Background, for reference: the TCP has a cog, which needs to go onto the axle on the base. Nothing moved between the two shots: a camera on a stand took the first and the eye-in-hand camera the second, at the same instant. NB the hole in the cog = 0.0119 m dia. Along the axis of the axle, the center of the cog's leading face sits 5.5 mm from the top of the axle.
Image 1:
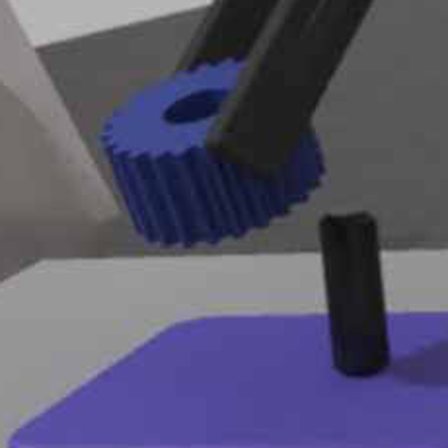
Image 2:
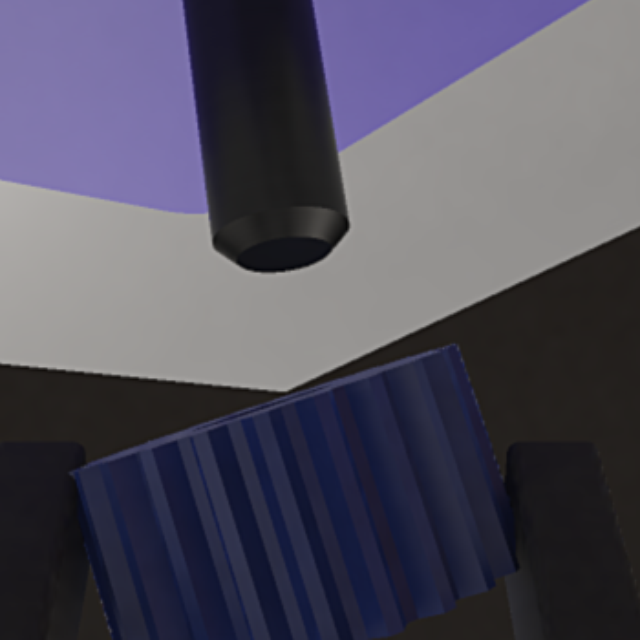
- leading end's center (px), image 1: (230, 194)
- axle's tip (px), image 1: (346, 210)
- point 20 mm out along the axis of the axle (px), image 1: (334, 94)
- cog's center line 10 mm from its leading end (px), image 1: (211, 143)
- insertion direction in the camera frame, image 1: [0.08, 0.98, 0.17]
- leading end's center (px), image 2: (262, 407)
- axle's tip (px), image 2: (284, 255)
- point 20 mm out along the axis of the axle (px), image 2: (325, 541)
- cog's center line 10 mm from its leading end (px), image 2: (301, 529)
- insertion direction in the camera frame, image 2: [-0.14, -0.89, 0.44]
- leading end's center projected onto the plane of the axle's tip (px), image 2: (254, 341)
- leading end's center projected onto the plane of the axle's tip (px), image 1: (234, 227)

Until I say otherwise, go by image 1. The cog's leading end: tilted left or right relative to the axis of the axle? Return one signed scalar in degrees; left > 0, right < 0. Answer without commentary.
-12

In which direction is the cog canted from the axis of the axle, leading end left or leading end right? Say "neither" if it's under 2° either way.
right

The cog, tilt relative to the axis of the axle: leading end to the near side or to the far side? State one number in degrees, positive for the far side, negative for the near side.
15

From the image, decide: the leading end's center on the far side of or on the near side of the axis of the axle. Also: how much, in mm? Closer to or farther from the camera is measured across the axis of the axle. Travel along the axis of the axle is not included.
3.5 mm to the near side

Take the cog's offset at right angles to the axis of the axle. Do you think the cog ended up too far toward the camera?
Yes
